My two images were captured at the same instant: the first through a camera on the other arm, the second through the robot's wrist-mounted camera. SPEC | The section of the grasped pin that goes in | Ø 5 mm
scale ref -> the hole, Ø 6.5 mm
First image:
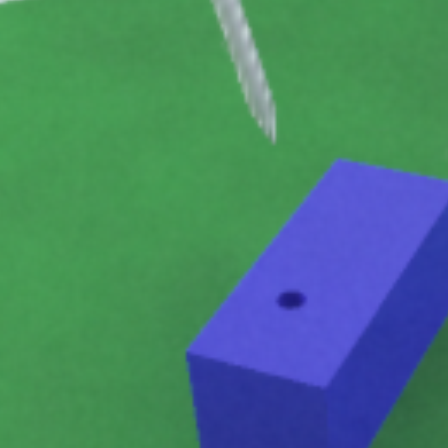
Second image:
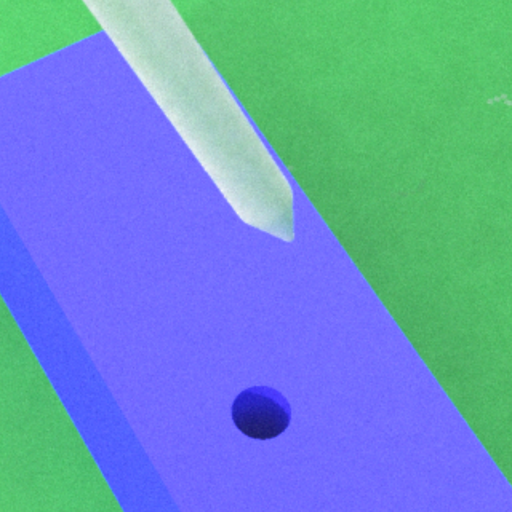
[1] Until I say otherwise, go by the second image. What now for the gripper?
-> Tilt the grasped pin's rear end 20 deg to the right and 5 deg away from the viewer, pivoting on its lower end. Shift the grasped pin 1 mm to the left and 1 mm away from the viewer. Then guide it straight in.
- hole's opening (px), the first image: (291,299)
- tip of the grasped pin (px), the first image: (274,143)
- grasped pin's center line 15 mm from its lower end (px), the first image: (250,72)
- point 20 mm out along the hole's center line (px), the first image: (284,223)
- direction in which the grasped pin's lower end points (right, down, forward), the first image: [0.31, 0.86, 0.40]
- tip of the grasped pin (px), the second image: (290,238)
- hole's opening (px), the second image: (261,412)
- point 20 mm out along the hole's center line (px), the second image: (270,329)
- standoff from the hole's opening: 40 mm
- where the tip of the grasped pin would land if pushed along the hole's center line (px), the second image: (268,422)
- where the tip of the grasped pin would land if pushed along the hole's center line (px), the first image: (288,303)
